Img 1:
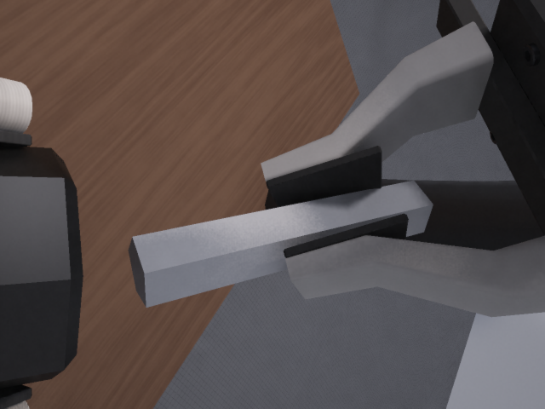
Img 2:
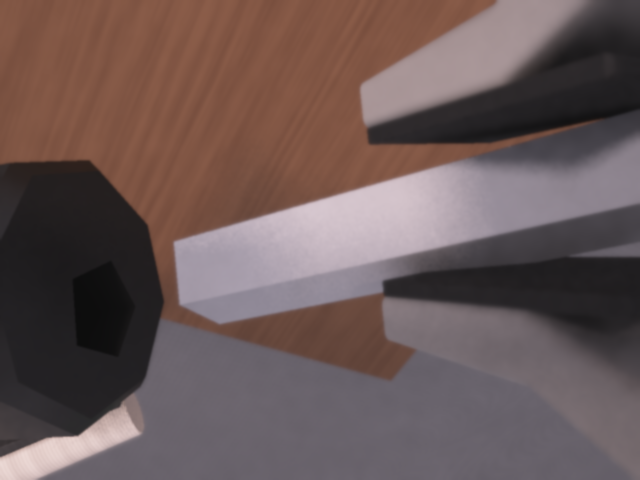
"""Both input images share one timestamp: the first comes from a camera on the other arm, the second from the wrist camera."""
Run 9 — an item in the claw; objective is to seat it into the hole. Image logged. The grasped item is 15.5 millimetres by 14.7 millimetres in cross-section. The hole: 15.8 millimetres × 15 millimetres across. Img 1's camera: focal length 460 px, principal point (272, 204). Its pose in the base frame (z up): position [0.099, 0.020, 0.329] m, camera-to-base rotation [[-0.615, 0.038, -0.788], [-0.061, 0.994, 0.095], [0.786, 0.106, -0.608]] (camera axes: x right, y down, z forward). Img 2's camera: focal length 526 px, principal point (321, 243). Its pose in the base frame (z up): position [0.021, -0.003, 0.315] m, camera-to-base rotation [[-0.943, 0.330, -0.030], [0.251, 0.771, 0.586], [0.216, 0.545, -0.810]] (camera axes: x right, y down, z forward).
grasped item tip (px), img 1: (137, 271)
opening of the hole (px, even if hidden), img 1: (64, 283)
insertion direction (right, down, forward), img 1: [-0.84, 0.00, -0.54]
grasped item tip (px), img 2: (204, 275)
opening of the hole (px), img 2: (104, 309)
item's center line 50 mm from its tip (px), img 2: (532, 196)
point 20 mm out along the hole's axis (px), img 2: (219, 296)
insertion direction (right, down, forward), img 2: [-0.96, 0.13, 0.24]
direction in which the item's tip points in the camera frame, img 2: [-0.89, 0.22, 0.40]
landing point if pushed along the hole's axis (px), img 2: (120, 286)
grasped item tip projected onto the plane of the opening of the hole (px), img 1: (59, 277)

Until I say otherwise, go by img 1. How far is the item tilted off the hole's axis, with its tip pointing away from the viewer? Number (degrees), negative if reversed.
7

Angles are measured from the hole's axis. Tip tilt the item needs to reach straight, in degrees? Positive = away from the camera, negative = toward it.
-7°

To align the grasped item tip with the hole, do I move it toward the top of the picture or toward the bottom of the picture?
down

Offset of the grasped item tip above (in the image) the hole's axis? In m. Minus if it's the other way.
0.0011

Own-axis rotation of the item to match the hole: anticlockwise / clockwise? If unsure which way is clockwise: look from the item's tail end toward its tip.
anticlockwise

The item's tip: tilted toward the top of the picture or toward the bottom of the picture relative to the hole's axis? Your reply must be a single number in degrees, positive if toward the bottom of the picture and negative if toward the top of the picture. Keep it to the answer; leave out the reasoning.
9

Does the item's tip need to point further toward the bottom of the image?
No

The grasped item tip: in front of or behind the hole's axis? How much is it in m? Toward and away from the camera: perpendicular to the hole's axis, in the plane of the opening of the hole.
behind, 0.0057 m

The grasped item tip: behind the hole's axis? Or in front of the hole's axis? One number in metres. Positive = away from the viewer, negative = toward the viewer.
0.0057

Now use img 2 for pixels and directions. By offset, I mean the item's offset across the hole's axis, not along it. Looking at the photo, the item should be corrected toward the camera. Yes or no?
Yes

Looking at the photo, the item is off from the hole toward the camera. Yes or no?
No
